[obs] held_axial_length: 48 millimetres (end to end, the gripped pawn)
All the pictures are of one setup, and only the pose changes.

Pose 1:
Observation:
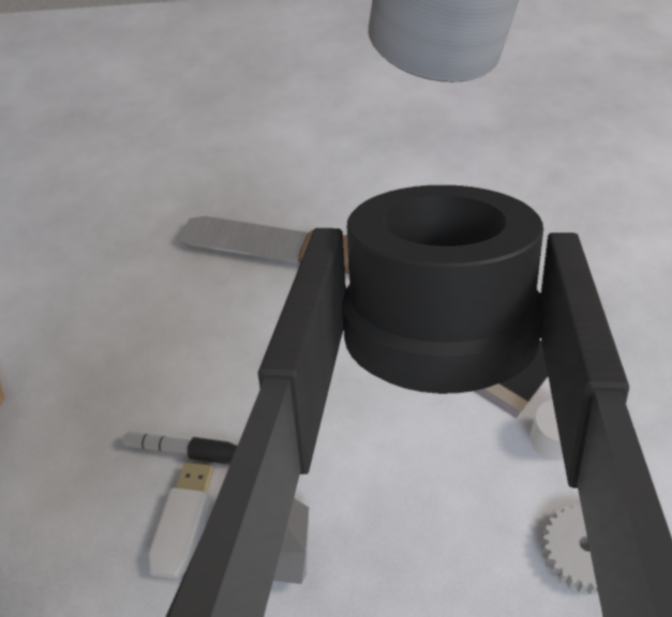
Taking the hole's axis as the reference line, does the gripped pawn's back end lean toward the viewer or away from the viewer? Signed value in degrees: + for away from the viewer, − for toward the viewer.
-21
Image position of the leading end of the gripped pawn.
x=434, y=43
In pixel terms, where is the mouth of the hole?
x=444, y=219

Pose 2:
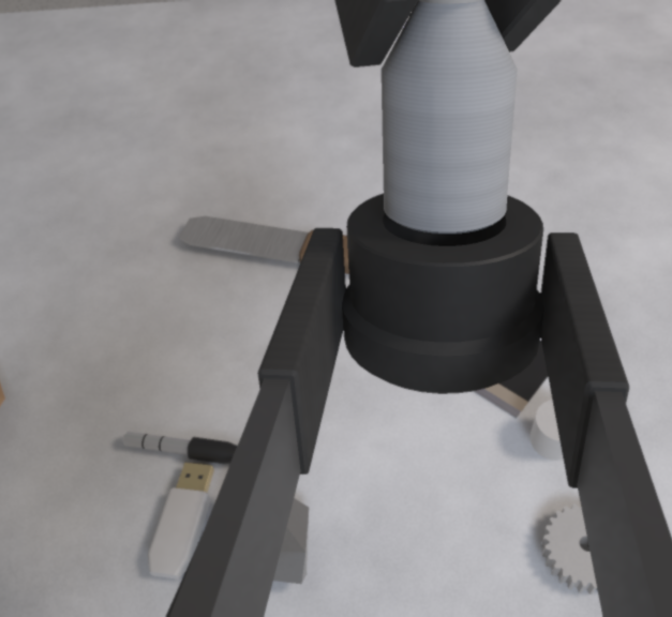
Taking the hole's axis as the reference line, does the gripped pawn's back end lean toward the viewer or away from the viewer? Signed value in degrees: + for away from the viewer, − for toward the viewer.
0
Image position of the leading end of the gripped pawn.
x=444, y=209
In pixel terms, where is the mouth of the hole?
x=444, y=219

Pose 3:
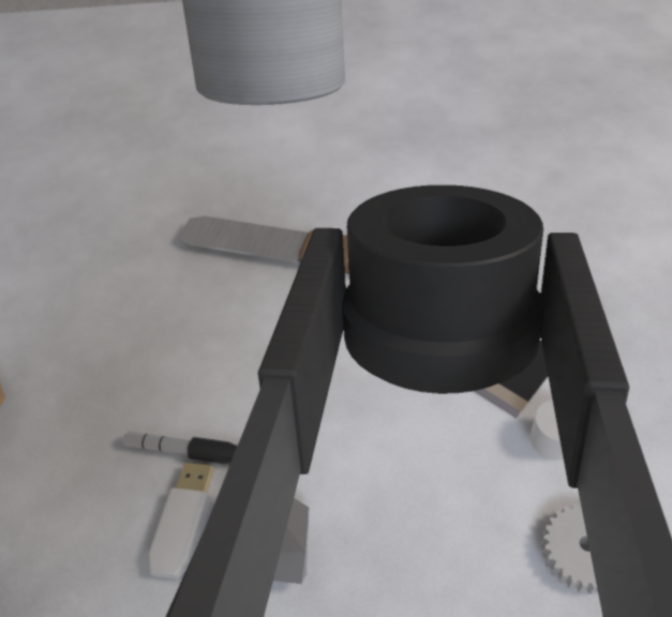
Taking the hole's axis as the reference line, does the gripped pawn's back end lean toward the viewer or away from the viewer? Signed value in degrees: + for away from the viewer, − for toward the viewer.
0
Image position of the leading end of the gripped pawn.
x=271, y=86
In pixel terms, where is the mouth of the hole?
x=444, y=219

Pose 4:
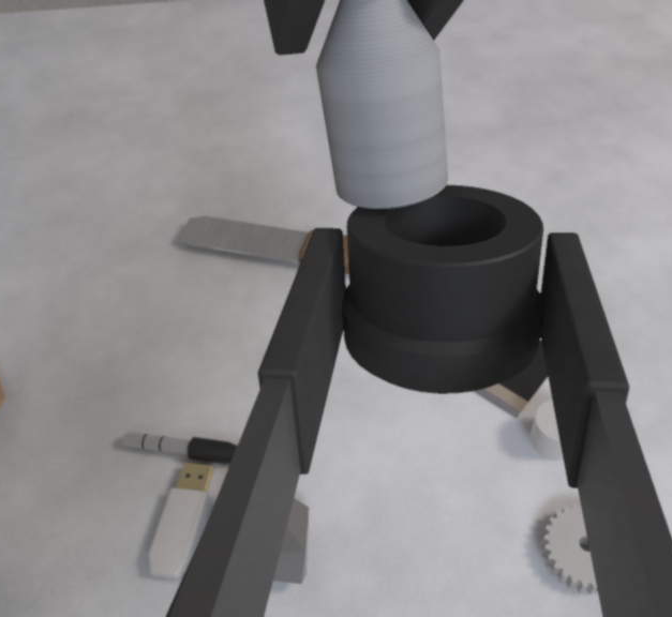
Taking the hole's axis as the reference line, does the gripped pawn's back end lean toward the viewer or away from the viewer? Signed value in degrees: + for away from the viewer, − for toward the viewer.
-2
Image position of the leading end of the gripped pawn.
x=392, y=185
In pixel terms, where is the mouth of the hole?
x=444, y=219

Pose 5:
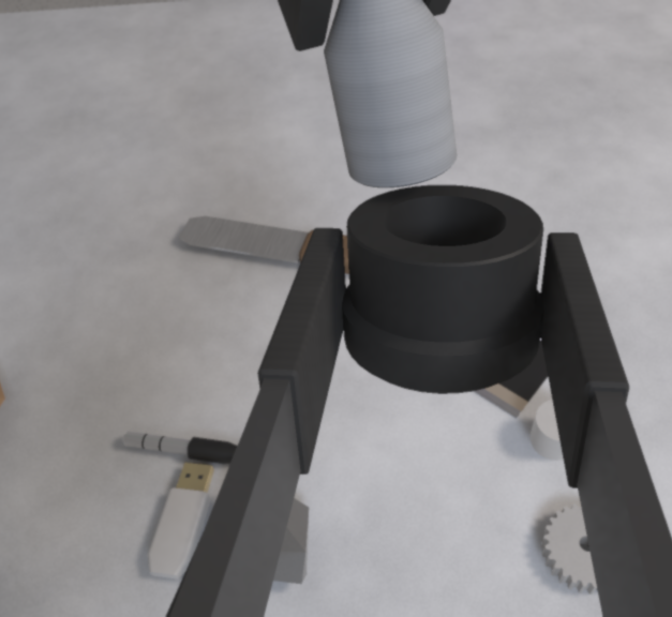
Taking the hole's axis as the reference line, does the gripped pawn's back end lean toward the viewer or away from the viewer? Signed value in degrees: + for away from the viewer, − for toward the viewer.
-4
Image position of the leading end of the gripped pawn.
x=402, y=165
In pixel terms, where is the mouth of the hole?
x=444, y=219

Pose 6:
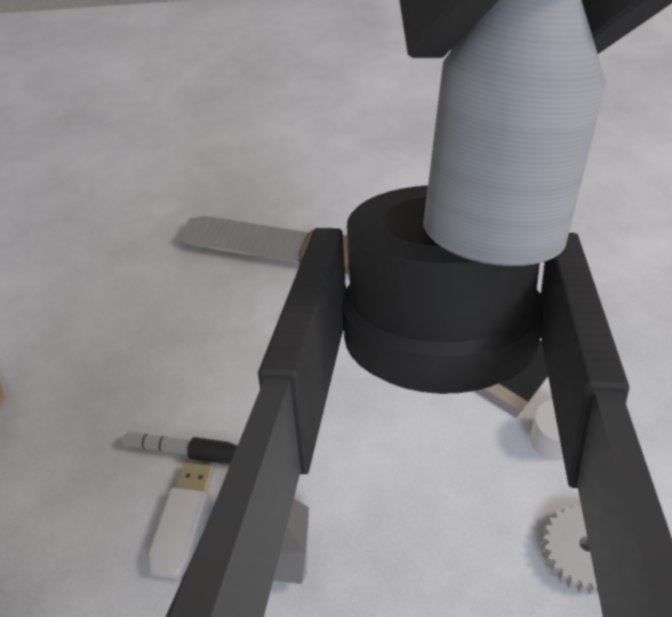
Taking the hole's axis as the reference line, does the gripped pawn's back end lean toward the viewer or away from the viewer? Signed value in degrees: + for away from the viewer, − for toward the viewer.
-1
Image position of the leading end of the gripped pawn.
x=493, y=232
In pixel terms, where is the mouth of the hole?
x=444, y=219

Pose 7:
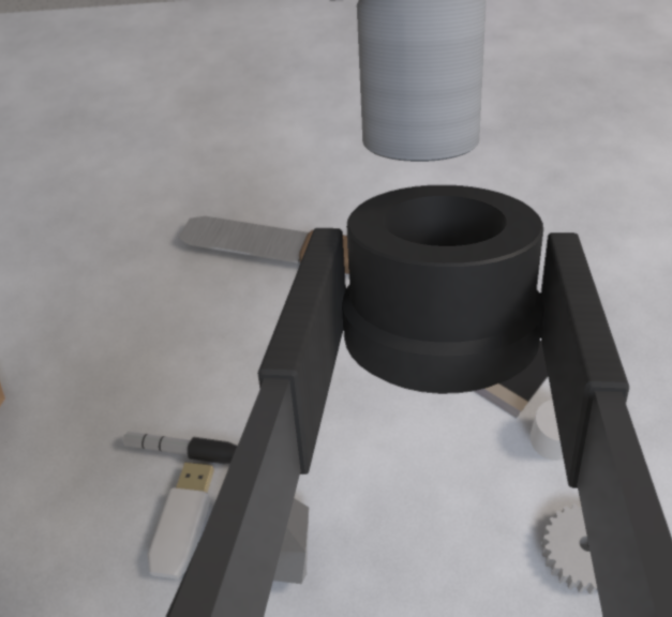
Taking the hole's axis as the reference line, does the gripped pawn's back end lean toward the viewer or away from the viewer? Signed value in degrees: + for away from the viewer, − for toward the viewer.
-1
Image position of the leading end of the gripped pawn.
x=420, y=142
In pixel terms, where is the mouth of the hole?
x=444, y=219
